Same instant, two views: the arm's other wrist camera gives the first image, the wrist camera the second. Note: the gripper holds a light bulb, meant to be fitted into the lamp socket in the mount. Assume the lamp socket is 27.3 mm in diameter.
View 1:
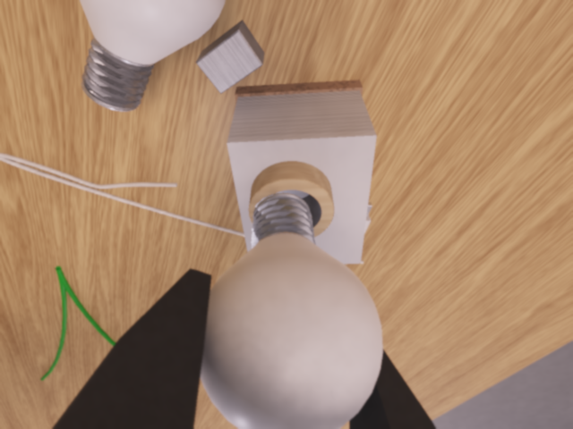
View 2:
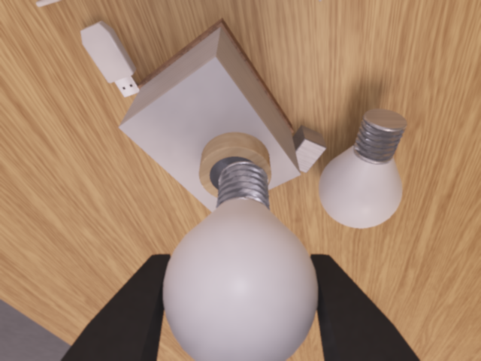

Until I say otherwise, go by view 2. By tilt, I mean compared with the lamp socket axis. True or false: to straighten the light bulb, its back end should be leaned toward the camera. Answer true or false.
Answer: true
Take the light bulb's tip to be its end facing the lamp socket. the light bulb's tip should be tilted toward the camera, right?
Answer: no
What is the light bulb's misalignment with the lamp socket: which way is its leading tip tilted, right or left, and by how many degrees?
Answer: Right, 2 degrees
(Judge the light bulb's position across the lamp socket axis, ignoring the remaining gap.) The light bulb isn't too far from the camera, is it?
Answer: No, it isn't.
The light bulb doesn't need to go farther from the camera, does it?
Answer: Yes, it does.
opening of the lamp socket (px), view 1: [291, 213]
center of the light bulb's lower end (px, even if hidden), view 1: [281, 214]
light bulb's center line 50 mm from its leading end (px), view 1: [287, 310]
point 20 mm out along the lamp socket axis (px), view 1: [292, 246]
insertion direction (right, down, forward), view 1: [0.00, -0.67, 0.75]
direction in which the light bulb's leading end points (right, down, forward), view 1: [-0.05, -0.65, 0.76]
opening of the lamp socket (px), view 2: [235, 176]
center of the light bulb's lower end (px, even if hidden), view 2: [243, 178]
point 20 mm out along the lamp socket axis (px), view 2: [234, 204]
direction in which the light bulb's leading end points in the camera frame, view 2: [0.03, -0.70, 0.72]
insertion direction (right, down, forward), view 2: [0.00, -0.67, 0.75]
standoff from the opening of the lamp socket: 2.3 mm
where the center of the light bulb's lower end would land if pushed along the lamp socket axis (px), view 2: [243, 175]
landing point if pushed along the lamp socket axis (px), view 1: [281, 210]
